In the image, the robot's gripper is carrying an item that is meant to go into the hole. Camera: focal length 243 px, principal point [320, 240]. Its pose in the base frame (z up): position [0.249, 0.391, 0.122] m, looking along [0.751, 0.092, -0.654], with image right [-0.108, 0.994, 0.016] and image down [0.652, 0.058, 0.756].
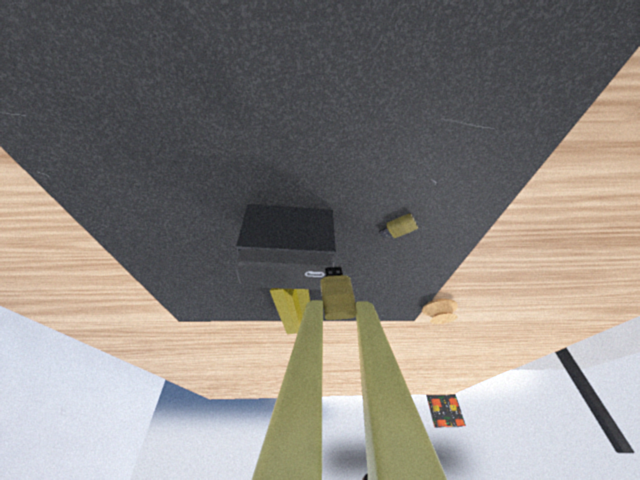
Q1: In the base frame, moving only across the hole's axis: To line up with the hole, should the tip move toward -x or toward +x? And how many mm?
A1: +x, 18.5 mm

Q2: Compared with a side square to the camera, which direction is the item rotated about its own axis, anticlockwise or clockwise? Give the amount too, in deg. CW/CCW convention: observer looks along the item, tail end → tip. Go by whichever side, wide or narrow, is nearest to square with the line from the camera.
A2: Clockwise, 9 degrees

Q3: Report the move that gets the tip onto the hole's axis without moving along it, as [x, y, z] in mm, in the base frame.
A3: [18.5, -7.2, 0.0]

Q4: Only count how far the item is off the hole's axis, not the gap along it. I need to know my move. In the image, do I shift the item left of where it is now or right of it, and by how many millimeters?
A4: Left of it, 9.6 mm

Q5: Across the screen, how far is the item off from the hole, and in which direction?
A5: 9.6 mm to the right

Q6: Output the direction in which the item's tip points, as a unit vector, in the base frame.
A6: [0.04, -0.08, -1.00]

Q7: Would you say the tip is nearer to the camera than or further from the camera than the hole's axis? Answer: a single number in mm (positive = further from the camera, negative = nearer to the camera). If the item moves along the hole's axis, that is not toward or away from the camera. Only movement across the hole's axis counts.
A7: -17.4

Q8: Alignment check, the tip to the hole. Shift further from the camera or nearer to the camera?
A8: Further
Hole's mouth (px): [314, 274]
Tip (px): [333, 268]
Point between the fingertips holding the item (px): [339, 304]
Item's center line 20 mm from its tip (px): [339, 305]
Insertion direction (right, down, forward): [-0.02, -0.76, 0.65]
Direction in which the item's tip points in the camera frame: [-0.10, -0.73, 0.67]
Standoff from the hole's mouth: 8.0 mm
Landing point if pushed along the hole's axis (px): [332, 254]
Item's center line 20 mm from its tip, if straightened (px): [335, 306]
